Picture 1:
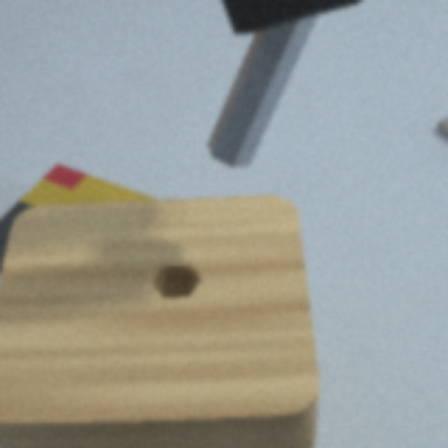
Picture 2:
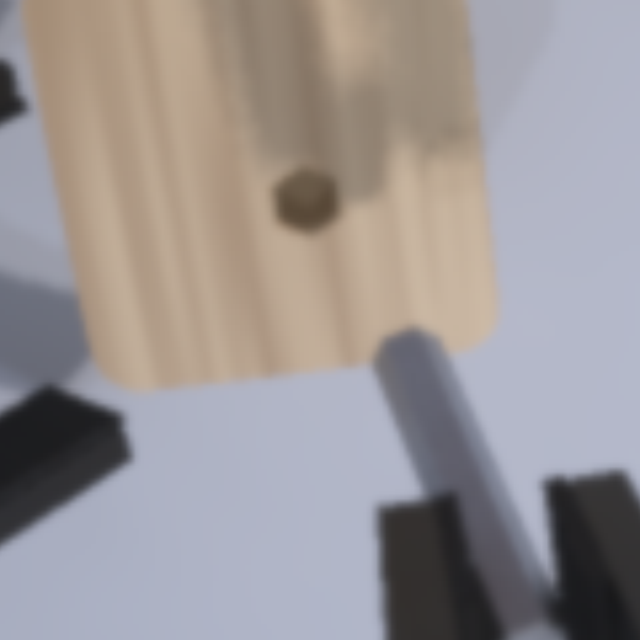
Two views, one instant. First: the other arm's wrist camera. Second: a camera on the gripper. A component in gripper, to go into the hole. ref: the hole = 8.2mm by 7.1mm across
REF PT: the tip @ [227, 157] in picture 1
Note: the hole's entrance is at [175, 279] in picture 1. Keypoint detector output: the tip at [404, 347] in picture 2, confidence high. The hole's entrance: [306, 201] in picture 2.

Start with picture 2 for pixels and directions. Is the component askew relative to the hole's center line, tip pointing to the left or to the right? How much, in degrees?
13° left

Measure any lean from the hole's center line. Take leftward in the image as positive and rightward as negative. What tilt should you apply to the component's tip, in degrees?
-13°

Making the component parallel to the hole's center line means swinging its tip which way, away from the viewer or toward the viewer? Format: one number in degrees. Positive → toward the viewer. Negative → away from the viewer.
-24

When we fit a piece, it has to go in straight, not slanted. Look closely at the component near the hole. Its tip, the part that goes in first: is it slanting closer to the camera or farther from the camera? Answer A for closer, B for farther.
A

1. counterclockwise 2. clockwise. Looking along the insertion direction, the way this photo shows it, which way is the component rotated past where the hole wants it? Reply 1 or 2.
2

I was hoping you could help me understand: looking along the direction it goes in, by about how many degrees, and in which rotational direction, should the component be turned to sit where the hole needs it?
22° counterclockwise

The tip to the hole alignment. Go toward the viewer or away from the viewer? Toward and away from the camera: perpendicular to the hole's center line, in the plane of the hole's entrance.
Toward

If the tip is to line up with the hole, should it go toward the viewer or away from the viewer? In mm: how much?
9 mm toward
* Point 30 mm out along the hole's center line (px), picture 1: [159, 136]
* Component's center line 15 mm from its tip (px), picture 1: [263, 74]
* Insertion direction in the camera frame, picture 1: [-0.01, 0.72, 0.69]
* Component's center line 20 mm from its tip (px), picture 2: [470, 503]
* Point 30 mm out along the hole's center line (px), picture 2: [310, 329]
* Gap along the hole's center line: 19 mm
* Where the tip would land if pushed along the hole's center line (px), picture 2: [392, 268]
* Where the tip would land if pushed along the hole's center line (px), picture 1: [231, 241]
